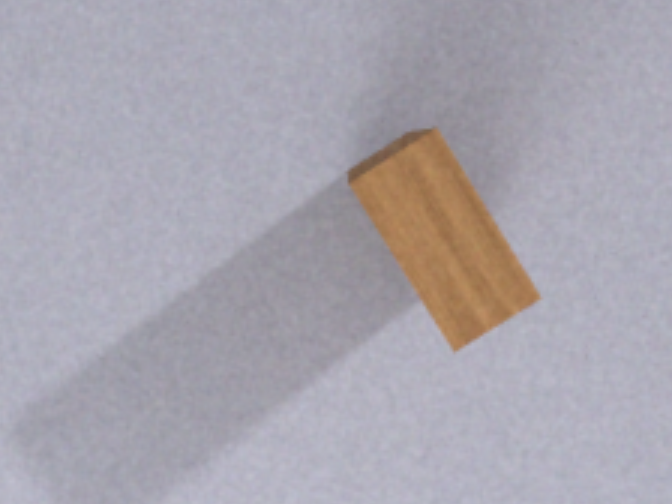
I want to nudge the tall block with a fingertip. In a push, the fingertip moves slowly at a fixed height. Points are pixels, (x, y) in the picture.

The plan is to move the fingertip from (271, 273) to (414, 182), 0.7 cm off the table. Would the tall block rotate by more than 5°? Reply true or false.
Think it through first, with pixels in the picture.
In the picture, it goes mostly right.
The center of mass is at (427, 223). Projected to the push's height, it's at (415, 212).
The push's line passes above the center of mass.
Pushing right, above the center of mass, turns it clockwise.
Answer: true
